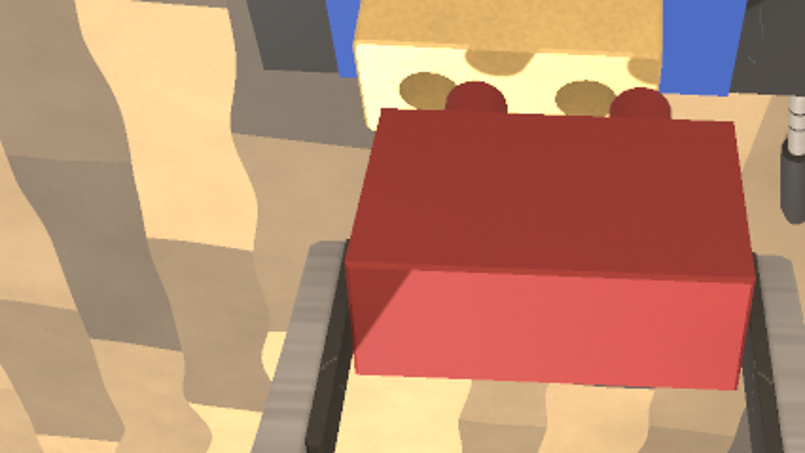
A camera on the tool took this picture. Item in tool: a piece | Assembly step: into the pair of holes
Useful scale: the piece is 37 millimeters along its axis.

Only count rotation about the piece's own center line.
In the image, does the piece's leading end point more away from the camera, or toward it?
away
